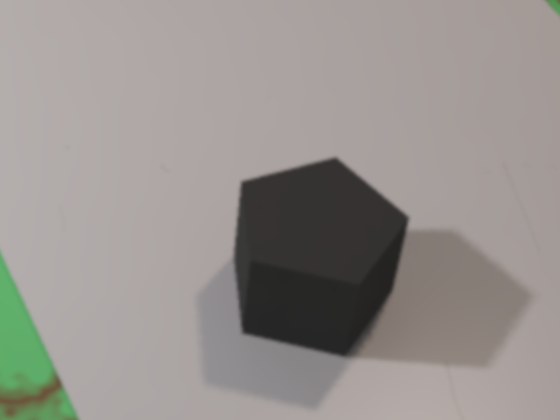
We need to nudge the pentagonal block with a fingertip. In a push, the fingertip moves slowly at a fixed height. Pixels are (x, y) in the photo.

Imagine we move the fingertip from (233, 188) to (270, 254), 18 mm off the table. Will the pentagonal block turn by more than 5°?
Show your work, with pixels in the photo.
In the photo, it goes mostly down.
The center of mass is at (312, 256). Projected to the push's height, it's at (312, 262).
The push's line passes left of the center of mass.
Pushing down, left of the center of mass, turns it counterclockwise.
Answer: Yes
